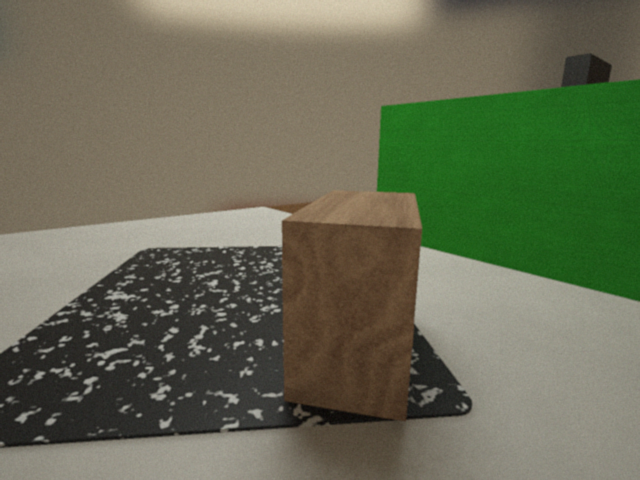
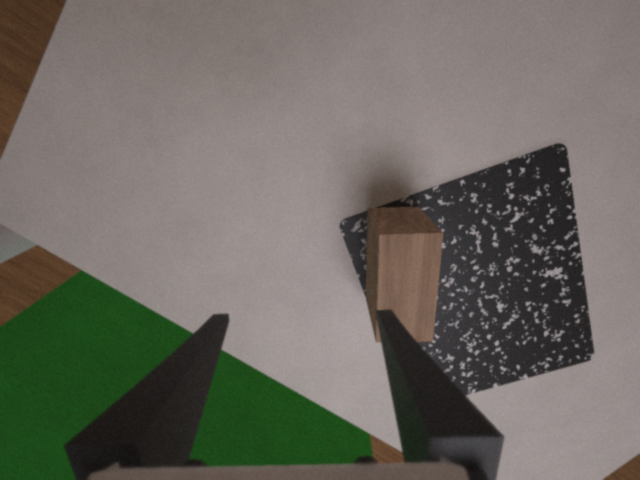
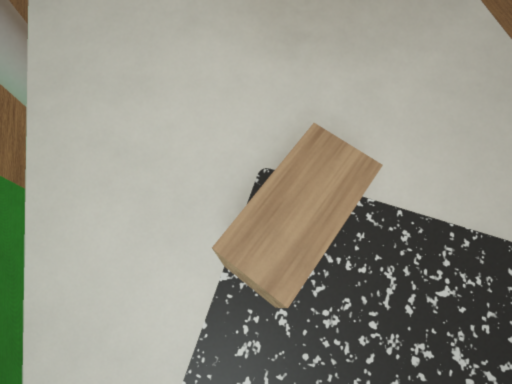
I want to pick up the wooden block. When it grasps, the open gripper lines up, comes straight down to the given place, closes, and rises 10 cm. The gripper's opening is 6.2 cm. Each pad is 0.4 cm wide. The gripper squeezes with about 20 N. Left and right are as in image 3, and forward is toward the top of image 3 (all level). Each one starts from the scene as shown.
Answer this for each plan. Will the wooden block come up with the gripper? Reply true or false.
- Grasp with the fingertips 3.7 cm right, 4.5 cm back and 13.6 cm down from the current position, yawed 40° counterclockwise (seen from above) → false
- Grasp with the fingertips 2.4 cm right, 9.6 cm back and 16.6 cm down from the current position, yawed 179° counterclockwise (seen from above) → true
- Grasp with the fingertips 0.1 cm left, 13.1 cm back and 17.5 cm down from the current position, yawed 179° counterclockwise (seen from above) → true
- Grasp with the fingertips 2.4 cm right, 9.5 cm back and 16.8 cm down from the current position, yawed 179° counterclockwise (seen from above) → true
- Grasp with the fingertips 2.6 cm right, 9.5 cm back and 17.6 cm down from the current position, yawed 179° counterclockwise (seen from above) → true
